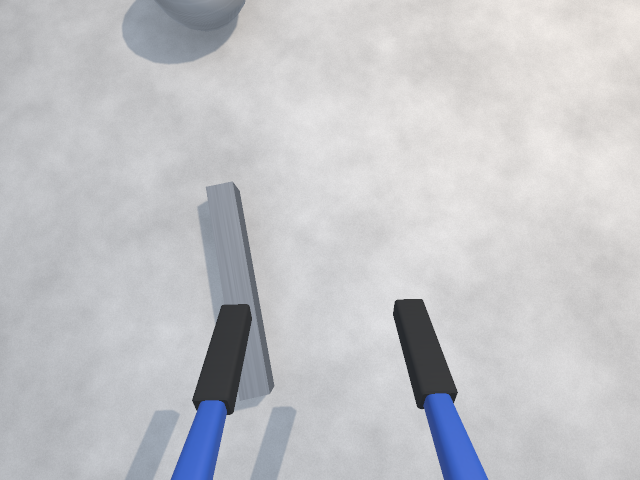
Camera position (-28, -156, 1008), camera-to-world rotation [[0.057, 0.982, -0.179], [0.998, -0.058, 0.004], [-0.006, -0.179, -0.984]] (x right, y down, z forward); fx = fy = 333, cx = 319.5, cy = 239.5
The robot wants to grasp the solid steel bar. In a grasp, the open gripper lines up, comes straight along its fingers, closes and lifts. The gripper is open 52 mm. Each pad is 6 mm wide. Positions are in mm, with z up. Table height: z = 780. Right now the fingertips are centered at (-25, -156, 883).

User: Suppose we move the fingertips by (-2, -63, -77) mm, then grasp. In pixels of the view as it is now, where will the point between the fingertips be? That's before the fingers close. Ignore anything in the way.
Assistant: (215, 308)

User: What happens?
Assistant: The fingers miss it, and close on air.

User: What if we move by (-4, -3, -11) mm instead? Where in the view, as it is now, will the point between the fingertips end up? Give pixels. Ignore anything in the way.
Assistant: (314, 298)

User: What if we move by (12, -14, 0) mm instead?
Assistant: (284, 344)
